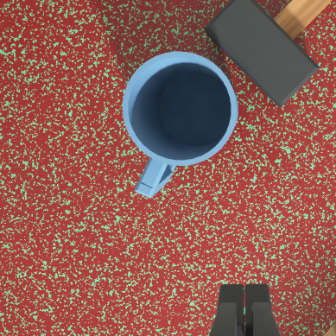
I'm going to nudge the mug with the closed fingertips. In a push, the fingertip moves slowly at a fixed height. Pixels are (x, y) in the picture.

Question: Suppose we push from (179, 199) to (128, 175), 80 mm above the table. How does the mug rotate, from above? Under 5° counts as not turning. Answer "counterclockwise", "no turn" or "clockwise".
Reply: clockwise
